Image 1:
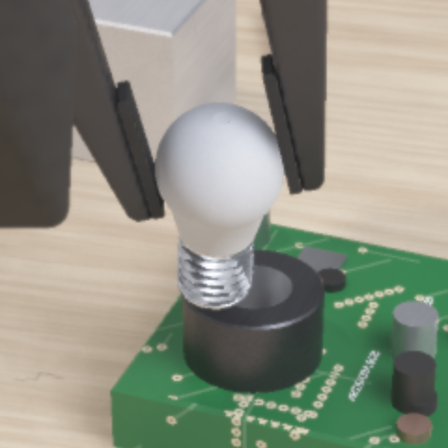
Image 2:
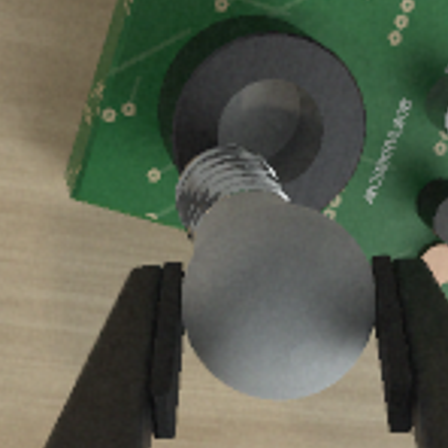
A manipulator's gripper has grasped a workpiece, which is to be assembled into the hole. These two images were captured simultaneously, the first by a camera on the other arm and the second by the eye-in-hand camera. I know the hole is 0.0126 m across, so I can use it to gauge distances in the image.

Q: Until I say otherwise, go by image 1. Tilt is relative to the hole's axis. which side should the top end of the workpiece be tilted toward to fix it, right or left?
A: left
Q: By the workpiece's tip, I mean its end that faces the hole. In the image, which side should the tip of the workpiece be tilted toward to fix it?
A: Right
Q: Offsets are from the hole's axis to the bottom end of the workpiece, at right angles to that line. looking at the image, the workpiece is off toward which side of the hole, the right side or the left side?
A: the left side
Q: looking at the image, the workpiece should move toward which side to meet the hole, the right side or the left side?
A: the right side
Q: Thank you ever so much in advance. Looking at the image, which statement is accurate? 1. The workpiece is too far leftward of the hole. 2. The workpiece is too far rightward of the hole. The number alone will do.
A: 1
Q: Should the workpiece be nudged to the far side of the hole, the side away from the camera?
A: Yes
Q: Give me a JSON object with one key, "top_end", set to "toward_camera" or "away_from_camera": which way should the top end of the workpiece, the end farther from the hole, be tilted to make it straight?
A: {"top_end": "away_from_camera"}
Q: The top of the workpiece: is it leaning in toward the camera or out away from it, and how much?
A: In toward the camera, 11 degrees
